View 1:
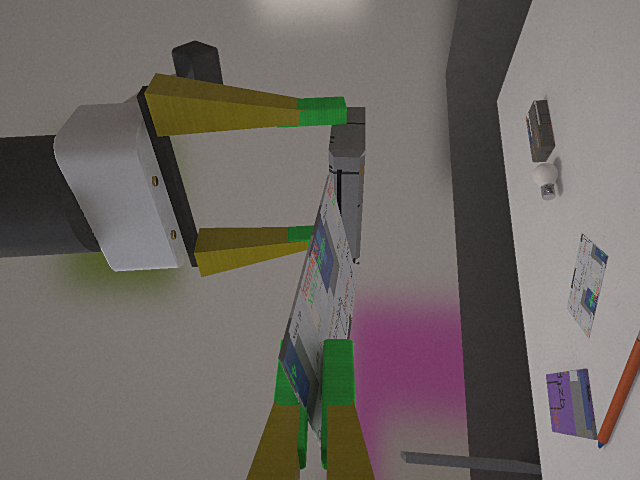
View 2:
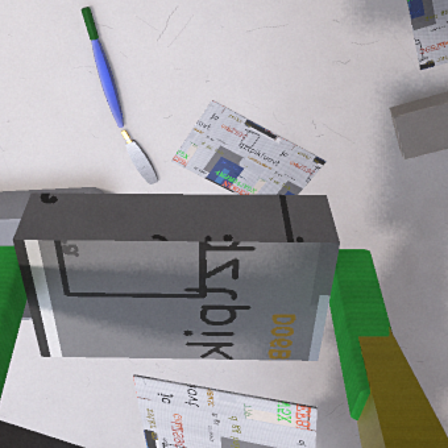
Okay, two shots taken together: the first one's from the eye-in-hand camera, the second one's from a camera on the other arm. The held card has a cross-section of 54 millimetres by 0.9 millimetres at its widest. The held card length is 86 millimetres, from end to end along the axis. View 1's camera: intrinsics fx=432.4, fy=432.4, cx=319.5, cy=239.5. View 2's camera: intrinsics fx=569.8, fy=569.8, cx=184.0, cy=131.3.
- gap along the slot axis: 23.3 mm
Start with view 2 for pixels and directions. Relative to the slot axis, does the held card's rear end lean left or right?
right
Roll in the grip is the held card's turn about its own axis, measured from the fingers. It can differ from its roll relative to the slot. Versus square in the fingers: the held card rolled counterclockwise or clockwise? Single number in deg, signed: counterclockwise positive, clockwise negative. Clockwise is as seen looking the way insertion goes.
13
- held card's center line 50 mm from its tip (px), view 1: [327, 320]
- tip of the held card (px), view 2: [221, 390]
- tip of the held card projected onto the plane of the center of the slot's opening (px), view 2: [223, 339]
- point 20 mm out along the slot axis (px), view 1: [337, 246]
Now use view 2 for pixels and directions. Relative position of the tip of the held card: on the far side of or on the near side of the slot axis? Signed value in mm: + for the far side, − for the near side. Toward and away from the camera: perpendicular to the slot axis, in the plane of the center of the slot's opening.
2.9
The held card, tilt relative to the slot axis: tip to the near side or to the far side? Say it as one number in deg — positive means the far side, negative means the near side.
4
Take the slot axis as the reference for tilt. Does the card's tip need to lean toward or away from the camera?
It needs to lean toward the camera.
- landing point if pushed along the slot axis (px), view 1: [345, 196]
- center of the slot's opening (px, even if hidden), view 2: [175, 348]
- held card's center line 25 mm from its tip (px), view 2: [225, 443]
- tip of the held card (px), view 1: [343, 230]
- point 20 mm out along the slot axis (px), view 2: [176, 392]
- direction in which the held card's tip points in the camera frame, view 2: [-0.09, -0.87, -0.48]
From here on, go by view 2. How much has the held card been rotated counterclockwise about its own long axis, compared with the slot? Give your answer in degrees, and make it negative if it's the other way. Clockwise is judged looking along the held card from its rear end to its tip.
13
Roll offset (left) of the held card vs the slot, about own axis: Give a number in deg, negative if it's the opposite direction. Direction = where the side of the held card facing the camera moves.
13
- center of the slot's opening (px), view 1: [339, 217]
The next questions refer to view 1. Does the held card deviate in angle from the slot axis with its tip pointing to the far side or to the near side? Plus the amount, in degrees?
far side, 4°
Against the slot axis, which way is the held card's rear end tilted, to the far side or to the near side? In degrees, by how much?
near side, 4°
